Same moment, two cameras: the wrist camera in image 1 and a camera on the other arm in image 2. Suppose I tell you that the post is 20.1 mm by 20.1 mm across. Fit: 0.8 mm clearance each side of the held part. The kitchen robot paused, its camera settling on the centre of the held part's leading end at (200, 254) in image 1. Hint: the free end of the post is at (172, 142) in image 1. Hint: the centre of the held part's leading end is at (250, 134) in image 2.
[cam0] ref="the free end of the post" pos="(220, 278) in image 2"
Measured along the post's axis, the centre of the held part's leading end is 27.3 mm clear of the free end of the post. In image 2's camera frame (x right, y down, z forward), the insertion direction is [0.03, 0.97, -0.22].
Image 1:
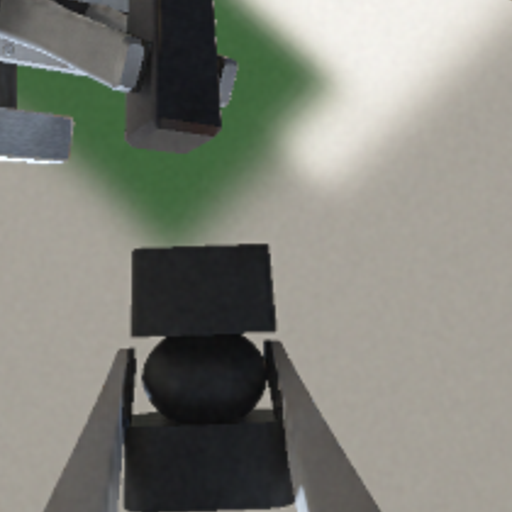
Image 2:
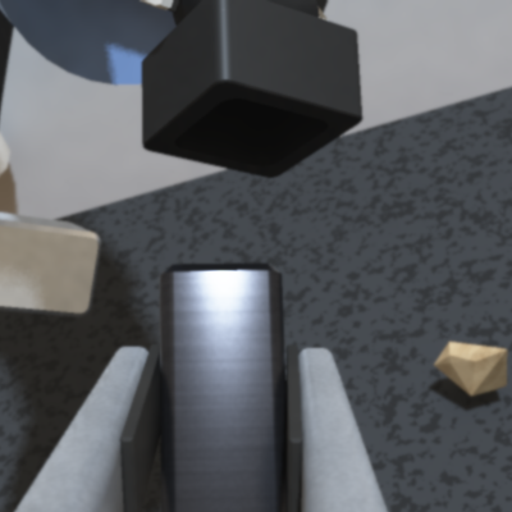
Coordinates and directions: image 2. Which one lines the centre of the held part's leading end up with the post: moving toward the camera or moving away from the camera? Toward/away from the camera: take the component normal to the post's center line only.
toward
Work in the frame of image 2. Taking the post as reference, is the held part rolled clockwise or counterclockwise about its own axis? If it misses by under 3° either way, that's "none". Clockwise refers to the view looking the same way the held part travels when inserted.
counterclockwise
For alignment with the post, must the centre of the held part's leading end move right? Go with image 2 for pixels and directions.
no
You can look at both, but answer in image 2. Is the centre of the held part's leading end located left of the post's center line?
no
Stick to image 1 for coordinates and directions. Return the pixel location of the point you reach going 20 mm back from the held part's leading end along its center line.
(204, 351)
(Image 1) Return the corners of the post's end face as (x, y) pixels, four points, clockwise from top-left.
(131, 147), (158, 128), (215, 136), (185, 154)
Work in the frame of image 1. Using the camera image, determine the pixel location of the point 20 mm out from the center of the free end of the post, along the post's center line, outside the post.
(174, 222)
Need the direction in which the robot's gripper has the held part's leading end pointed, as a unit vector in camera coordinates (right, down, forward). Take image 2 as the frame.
[0.04, 0.97, -0.22]
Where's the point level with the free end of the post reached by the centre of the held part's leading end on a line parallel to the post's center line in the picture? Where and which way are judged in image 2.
(254, 280)
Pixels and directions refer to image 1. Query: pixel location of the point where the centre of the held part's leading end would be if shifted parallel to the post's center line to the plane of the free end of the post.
(195, 143)
